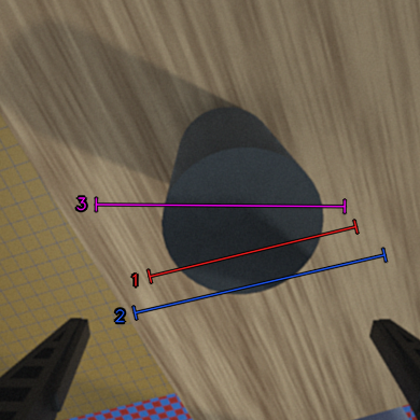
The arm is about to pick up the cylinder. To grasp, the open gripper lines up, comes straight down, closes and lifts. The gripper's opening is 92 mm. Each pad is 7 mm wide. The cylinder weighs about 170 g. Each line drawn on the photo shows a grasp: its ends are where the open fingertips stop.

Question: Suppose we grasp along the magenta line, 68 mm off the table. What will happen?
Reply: It's held firmly, and lifts cleanly.
